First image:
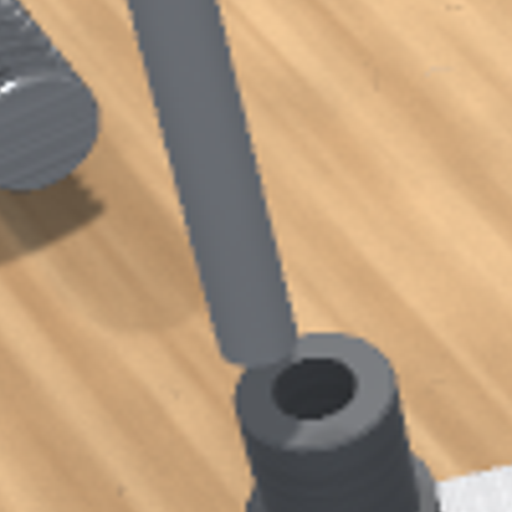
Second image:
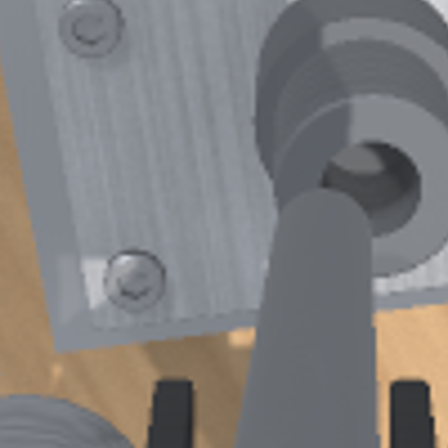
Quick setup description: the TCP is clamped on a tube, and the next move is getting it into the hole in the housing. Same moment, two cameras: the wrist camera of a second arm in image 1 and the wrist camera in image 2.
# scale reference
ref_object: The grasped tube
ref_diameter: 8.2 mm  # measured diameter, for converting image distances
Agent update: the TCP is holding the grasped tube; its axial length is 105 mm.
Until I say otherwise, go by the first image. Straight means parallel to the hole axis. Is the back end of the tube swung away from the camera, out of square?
Yes
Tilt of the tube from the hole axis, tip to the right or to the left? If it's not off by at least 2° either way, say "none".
none
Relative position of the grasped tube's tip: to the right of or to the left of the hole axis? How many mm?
4.4 mm left
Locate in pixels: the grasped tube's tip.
[258, 342]
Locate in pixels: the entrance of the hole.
[314, 388]
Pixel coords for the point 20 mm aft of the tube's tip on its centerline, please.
[217, 177]
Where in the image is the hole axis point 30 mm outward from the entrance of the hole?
[265, 174]
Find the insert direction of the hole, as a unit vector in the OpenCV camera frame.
[0.04, 0.61, 0.79]
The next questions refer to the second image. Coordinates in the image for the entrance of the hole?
[371, 189]
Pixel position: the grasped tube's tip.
[322, 236]
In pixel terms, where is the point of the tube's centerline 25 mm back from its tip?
[318, 300]
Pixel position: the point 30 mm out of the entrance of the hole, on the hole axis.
[384, 320]
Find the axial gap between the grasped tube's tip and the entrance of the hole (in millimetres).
8.7
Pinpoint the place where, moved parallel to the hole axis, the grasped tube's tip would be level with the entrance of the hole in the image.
[321, 202]
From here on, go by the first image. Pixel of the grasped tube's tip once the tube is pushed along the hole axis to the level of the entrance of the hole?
[273, 401]
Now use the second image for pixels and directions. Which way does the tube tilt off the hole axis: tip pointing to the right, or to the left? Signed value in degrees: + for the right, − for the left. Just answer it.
0.8
